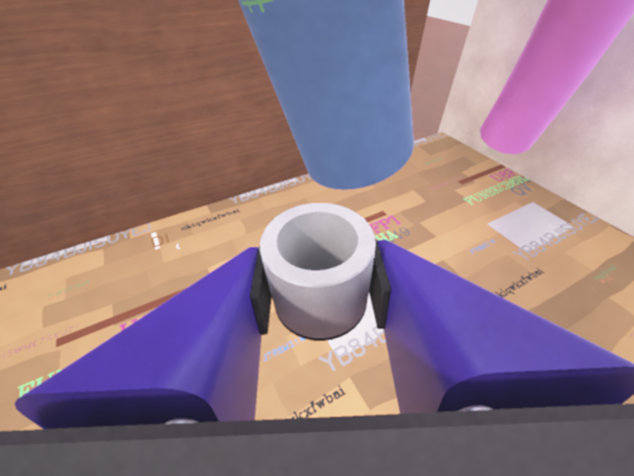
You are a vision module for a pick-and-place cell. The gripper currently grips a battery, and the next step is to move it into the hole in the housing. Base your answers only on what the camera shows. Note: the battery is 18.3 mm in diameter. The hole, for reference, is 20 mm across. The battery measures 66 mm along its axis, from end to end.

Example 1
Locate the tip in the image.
[358, 153]
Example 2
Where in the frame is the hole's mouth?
[317, 238]
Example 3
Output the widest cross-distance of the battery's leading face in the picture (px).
109 px
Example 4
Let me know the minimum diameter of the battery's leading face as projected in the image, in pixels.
64 px
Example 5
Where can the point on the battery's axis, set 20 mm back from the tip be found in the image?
[327, 23]
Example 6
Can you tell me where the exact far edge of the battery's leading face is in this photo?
[354, 125]
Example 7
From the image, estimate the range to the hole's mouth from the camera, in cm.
7.5 cm
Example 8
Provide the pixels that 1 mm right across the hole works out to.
4.1
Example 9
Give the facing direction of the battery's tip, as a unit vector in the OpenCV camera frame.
[0.31, 0.61, 0.73]
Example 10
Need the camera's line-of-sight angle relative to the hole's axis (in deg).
44°
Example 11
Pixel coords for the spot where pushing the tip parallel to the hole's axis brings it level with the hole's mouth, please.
[351, 253]
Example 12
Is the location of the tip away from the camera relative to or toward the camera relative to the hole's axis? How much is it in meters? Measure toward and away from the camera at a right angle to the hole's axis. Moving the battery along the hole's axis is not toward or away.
toward, 0.0050 m
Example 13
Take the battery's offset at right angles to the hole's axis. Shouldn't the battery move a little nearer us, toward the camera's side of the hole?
No
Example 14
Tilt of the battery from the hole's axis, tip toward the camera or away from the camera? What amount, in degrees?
away, 6°
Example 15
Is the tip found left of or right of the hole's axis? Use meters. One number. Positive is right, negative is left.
0.0083
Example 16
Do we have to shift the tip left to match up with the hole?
yes
